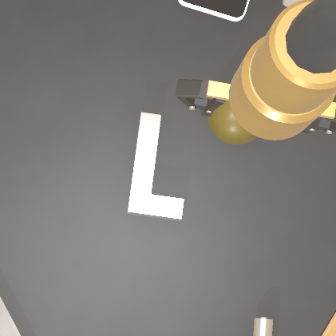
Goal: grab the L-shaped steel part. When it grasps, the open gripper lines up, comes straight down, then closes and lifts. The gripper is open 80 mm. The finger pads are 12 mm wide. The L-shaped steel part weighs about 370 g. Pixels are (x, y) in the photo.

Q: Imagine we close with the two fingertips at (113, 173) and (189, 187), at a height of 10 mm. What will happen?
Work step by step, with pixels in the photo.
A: Way in: clear.
The fingers overlap it by 6 mm from their tips.
Width at the pads: 20 mm
Once gripped, the pads press on it head-on.
Weight: about 370 g
Center of mass: (149, 174), 9 mm horizontally from the middle of where it's gripped
The pads can hold that.
Answer: It's held firmly, and lifts cleanly.
